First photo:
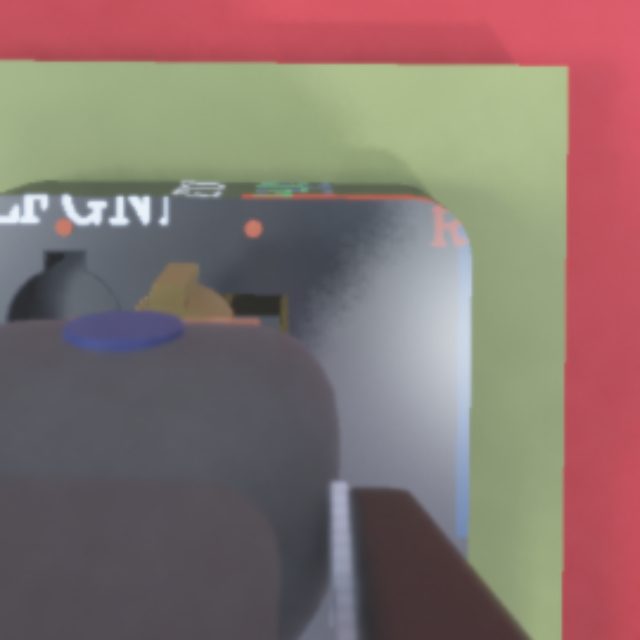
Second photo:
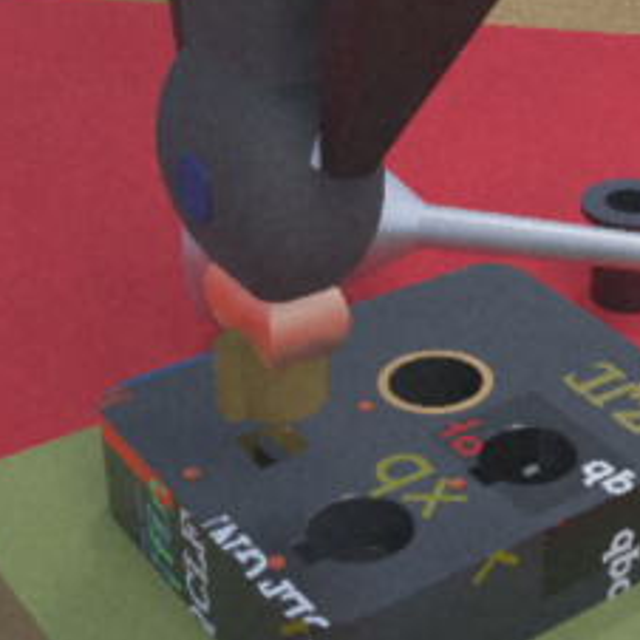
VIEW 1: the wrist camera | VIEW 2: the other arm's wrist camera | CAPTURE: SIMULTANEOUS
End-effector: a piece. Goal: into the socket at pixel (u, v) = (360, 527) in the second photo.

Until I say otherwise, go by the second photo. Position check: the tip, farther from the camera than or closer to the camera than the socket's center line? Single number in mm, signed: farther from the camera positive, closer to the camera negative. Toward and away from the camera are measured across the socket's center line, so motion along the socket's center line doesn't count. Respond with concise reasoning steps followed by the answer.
The second photo: tip at [280, 398], socket at [360, 527]
The first photo: tip at [183, 337], socket at [63, 325]
Let g be the gap along the axis, d the offset away from the second photo's camera, and s the offset to the right in the second photo
s ≈ -9.4 mm
In the second photo it looks 17.1 mm out along the axis: 0.79 g + 0.62 d + 0.02 s = 17.1
In the first photo it looks 9.9 mm across the axis (right is positive): 0.96 d + 0.27 s = 9.9
Solving: g = 11.7 mm, d = 13.0 mm
Answer: 13.0
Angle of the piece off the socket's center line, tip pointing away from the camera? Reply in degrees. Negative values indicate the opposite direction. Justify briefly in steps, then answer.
If it were straight, the piece would be seen about 57° from end-on
It's seen about 57° from end-on
Its back end leans 57 - 57 = 0°
Answer: 0
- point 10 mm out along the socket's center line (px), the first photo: [39, 349]
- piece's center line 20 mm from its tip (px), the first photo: [152, 402]
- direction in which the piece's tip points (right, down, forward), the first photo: [-0.01, -0.01, 1.00]
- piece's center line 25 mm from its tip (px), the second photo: [272, 228]
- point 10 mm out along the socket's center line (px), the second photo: [359, 463]
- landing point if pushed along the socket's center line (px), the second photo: [284, 473]
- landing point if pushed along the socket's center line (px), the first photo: [196, 310]
